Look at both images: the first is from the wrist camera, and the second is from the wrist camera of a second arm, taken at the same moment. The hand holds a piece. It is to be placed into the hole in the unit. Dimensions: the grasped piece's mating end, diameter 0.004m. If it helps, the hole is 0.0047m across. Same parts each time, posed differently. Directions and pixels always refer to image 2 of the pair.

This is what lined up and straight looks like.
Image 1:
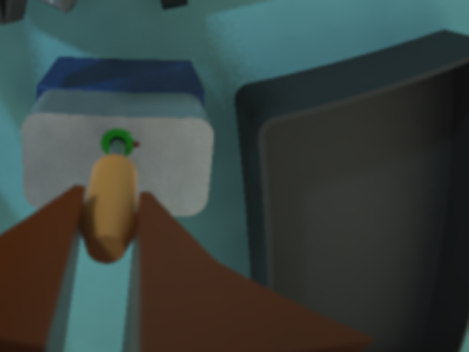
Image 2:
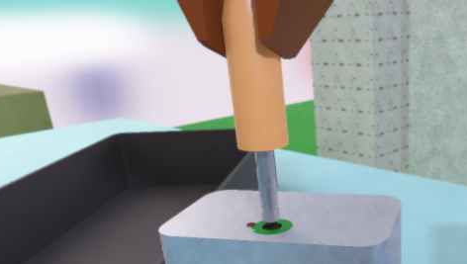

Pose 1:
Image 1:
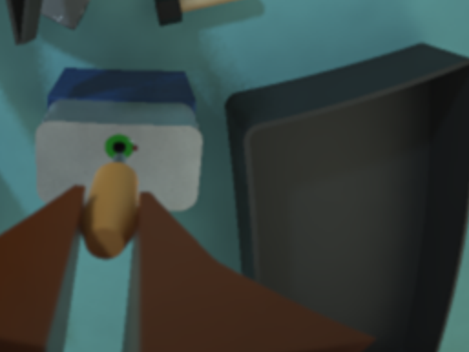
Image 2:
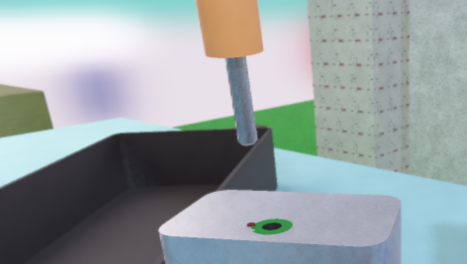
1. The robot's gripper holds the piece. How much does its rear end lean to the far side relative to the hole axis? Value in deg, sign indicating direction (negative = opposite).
-6.5

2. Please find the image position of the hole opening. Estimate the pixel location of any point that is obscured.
x=272, y=226

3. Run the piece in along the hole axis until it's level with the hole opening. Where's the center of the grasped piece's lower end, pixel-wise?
x=259, y=236

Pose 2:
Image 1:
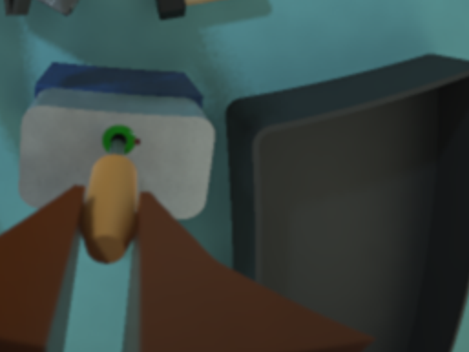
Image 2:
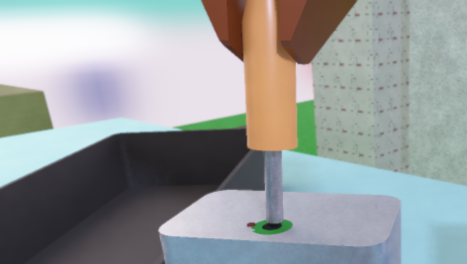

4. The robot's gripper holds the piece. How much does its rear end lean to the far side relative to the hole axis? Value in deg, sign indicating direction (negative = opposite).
3.2

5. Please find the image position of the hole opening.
x=272, y=226

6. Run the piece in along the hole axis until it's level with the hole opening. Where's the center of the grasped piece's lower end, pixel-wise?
x=275, y=224

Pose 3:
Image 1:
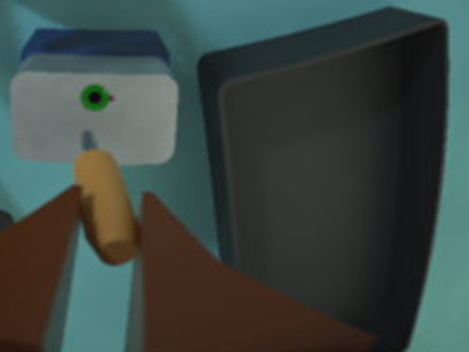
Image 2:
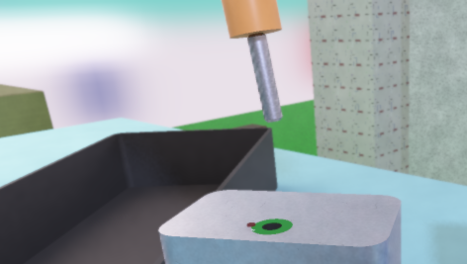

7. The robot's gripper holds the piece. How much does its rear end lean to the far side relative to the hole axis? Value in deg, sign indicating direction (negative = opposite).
5.7

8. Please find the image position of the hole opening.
x=272, y=226

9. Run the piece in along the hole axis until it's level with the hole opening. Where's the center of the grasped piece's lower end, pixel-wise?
x=283, y=222

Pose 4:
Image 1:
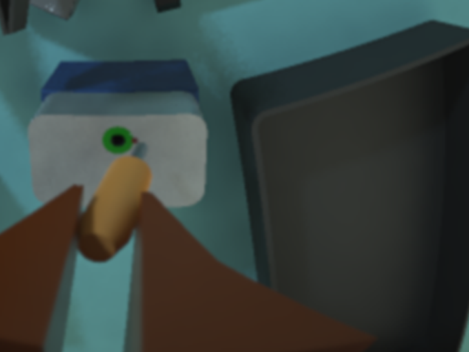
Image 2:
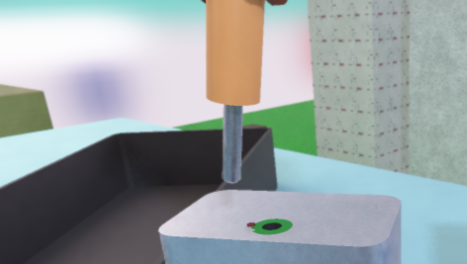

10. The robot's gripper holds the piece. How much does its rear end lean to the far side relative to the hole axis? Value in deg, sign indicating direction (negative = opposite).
-5.0

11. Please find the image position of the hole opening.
x=272, y=226

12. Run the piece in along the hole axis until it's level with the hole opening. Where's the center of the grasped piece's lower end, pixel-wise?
x=238, y=229
